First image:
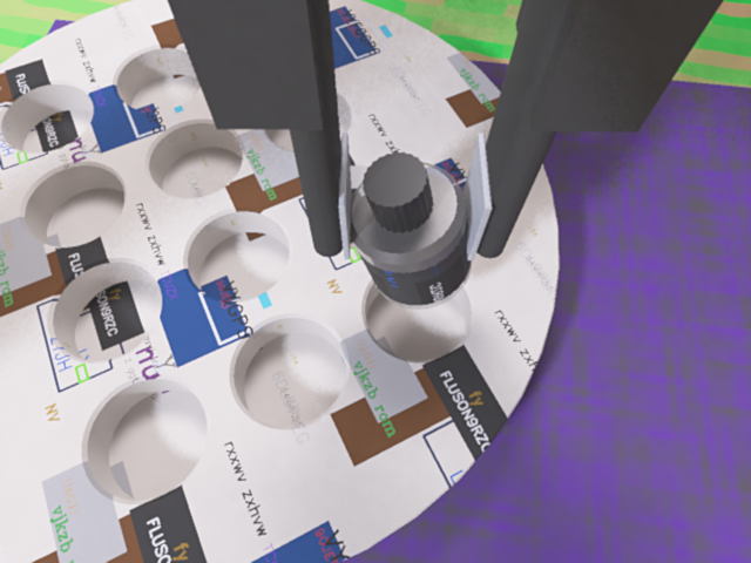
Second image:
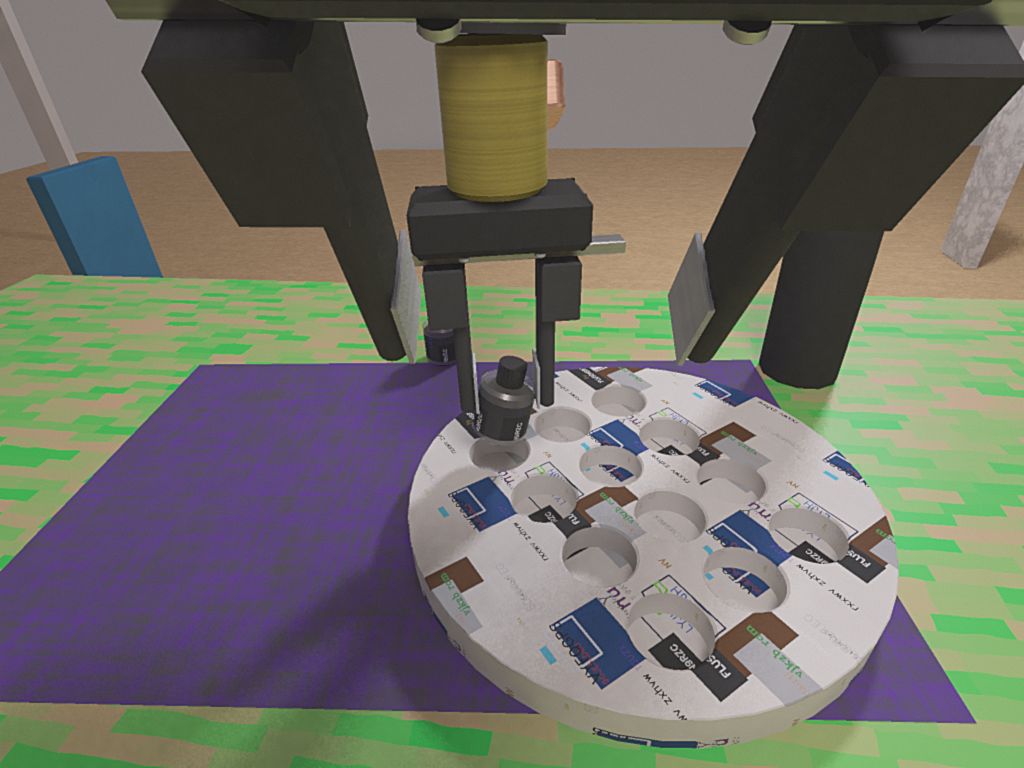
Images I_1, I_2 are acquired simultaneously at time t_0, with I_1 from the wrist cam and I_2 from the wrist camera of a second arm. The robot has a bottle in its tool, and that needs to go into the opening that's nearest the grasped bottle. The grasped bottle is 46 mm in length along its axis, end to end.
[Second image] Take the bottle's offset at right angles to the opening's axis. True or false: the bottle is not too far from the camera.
True
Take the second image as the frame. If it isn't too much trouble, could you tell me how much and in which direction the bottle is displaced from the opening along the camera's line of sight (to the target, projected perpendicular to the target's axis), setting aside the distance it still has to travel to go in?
6.2 mm toward the camera
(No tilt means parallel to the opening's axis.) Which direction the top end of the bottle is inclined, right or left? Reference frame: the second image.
It is inclined to the right.
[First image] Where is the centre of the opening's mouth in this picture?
(418, 307)
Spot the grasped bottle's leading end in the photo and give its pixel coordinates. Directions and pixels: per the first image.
(421, 265)
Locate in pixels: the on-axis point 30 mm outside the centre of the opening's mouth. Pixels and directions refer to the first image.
(426, 267)
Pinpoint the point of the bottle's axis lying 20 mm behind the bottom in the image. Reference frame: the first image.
(411, 233)
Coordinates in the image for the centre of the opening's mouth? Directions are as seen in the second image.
(498, 450)
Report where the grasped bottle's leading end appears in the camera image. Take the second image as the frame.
(498, 431)
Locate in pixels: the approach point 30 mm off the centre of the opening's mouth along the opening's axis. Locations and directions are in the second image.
(496, 409)
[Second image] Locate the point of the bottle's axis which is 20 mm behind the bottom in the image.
(504, 402)
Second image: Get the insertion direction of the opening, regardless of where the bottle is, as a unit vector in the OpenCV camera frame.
[0.03, 0.83, 0.55]
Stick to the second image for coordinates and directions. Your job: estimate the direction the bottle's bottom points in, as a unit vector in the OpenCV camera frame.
[-0.19, 0.83, 0.52]
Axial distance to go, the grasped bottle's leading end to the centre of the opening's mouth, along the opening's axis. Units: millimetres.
19.3 mm
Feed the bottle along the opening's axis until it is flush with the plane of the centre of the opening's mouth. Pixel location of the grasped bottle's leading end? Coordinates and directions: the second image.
(500, 457)
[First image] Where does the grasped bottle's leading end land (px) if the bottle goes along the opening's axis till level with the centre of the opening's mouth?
(417, 291)
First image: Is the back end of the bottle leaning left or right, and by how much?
Left, 12.3°
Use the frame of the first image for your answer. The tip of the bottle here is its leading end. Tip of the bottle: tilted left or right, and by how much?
Right by 12.3°
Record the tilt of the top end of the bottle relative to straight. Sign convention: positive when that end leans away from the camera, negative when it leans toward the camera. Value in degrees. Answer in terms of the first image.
-2.7°
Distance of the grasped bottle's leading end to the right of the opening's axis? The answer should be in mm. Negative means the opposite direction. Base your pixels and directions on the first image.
-1.4
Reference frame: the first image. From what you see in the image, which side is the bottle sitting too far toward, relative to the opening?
The left
